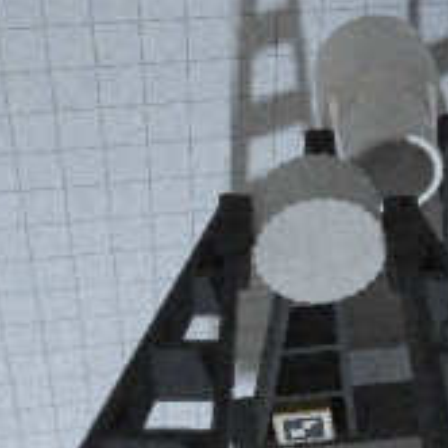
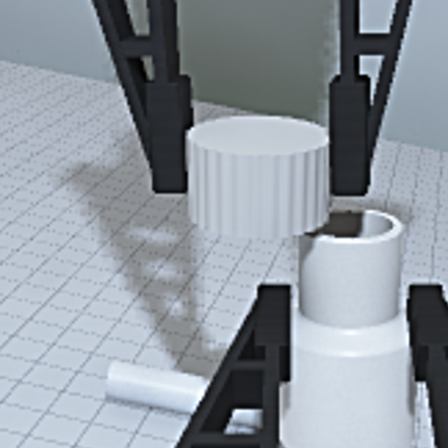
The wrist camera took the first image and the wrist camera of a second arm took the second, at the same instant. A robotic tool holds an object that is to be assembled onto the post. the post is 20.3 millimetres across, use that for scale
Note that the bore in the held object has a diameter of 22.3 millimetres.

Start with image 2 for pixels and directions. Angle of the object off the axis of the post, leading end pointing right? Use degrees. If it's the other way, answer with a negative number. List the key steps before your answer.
Leading end at (259, 213)
10 mm back along its center line: (259, 162)
If it were straight, that would be at (258, 162)
The difference has a component of 1.5 px right
At about 5.36 px/mm, that's 1.5 / 5.36 = 0.3 mm
Its rear end leans asin(0.3 / 10) = 2° that way, so its leading end points left
Final answer: -2
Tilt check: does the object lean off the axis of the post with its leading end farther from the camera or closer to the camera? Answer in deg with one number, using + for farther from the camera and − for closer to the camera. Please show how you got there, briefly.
Leading end at (259, 213)
10 mm back along its center line: (259, 162)
If it were straight, that would be at (258, 162)
The difference has a component of 0.4 px closer to the camera
At about 1.46 px/mm, that's 0.4 / 1.46 = 0.3 mm
Its rear end leans asin(0.3 / 10) = 2° that way, so its leading end points farther from the camera
Final answer: 2
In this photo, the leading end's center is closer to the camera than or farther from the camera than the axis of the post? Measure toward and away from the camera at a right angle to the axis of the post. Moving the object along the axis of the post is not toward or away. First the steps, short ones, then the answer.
Image 2: leading end at (259, 213), post at (350, 224)
Image 1: leading end at (314, 207), post at (395, 174)
Let g be the gap along the axis, d the offset away from image 2's camera, and s the offset to the right in image 2
s ≈ -17.8 mm
In image 2 it looks 1.8 mm out along the axis: 0.95 g + 0.32 d + 0.02 s = 1.8
In image 1 it looks 3.1 mm out along the axis: 0.56 g - 0.82 d + 0.11 s = 3.1
Solving: g = 3.5 mm, d = -3.8 mm
Final answer: closer
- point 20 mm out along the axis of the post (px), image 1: (407, 230)
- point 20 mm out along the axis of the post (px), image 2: (353, 122)
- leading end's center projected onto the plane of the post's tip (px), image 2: (259, 230)
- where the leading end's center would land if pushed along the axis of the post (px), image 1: (313, 197)
